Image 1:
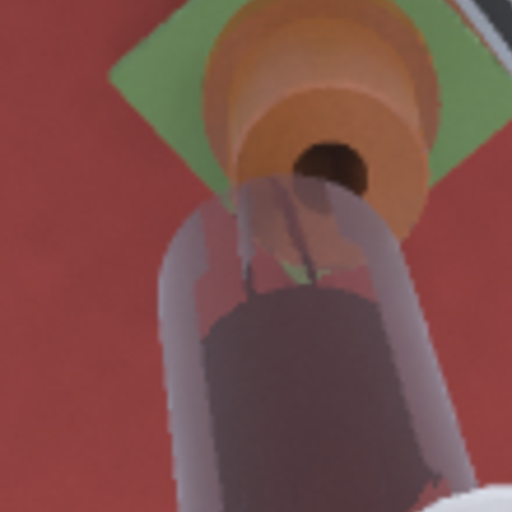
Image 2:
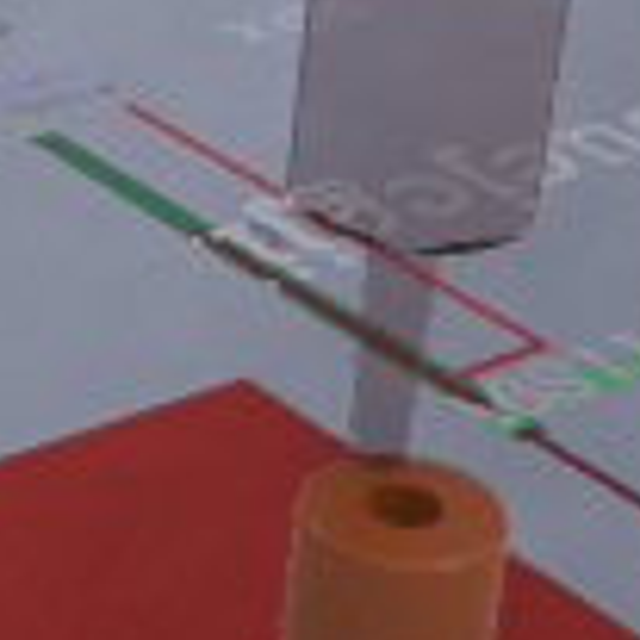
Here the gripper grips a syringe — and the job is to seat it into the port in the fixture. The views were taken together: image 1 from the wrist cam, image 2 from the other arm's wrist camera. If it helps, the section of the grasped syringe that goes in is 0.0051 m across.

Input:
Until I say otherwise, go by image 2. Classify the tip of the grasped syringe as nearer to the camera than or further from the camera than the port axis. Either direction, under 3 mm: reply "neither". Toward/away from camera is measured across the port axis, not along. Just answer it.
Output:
further

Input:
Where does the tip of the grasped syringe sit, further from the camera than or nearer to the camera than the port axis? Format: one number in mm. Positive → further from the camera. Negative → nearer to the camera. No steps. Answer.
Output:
4.5
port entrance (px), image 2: (403, 505)
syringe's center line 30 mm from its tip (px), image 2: (428, 69)
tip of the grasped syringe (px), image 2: (377, 455)

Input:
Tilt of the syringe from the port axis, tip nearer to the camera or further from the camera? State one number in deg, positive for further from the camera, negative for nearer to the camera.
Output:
3
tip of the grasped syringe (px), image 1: (263, 202)
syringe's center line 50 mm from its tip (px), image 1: (317, 455)
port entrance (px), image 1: (329, 178)
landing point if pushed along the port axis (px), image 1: (263, 198)
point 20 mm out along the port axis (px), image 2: (437, 244)
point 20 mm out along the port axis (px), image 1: (339, 265)
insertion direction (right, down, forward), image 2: [-0.09, 0.93, 0.36]
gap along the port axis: 1.0 mm
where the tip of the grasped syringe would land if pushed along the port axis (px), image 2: (375, 468)
